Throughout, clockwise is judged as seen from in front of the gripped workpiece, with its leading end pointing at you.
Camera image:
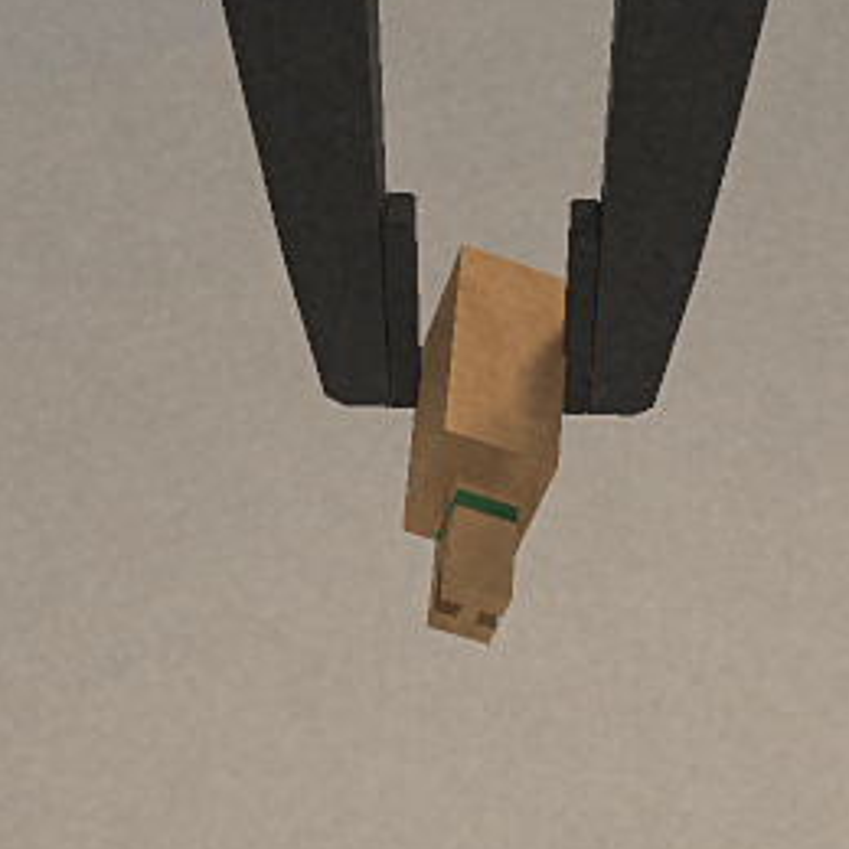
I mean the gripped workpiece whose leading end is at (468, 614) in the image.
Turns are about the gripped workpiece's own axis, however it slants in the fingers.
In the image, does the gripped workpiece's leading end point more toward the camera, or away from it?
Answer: toward
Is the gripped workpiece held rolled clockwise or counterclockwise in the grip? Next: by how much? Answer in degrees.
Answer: 19 degrees clockwise
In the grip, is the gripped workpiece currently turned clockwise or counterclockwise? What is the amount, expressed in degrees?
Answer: 19 degrees clockwise
